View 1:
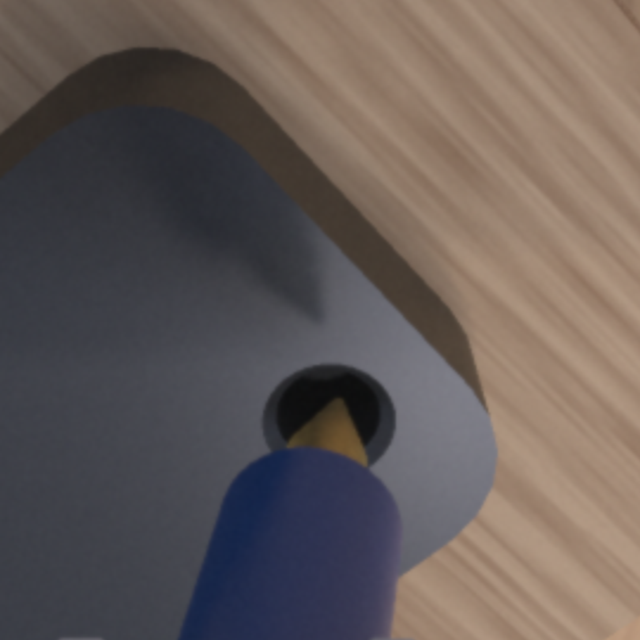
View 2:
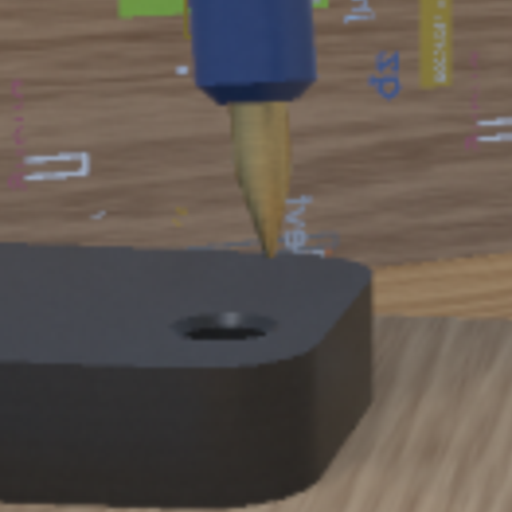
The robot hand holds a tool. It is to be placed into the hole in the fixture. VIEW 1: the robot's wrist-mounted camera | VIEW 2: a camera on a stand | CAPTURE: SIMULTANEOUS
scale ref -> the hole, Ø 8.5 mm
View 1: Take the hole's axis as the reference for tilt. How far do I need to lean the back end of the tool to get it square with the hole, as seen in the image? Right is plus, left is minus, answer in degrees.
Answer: 9°
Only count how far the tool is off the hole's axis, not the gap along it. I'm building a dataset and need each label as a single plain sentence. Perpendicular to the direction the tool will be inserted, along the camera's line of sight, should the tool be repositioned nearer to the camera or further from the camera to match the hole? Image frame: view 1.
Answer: It should be repositioned further from the camera.
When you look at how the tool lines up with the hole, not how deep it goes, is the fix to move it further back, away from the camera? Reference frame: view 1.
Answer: Yes
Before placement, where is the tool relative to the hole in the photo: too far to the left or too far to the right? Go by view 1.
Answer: It's too far to the right.
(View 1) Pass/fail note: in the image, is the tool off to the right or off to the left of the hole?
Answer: Off to the right
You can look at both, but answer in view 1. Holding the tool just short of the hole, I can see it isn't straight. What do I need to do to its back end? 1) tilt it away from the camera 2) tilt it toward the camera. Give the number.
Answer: 1
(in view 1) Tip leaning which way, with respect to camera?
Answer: Away from the camera.
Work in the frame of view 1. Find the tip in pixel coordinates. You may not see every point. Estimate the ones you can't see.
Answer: (338, 403)
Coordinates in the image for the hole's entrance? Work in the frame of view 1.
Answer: (329, 422)
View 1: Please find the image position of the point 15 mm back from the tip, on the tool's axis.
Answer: (315, 507)
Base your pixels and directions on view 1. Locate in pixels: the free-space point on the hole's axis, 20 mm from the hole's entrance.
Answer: (344, 573)
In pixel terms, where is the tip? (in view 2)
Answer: (270, 257)
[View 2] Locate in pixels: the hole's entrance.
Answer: (224, 326)
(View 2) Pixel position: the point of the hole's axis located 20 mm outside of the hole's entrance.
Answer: (219, 129)
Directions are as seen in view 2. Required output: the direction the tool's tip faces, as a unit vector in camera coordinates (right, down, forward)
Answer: [0.05, 0.99, 0.10]
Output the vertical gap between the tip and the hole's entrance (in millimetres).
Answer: 6.3
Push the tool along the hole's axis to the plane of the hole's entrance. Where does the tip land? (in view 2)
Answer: (271, 318)
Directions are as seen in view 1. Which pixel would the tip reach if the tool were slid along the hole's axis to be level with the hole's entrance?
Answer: (333, 362)
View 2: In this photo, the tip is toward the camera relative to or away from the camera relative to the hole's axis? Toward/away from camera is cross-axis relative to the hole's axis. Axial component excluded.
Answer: Away
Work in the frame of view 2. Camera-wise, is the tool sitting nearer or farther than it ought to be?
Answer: farther
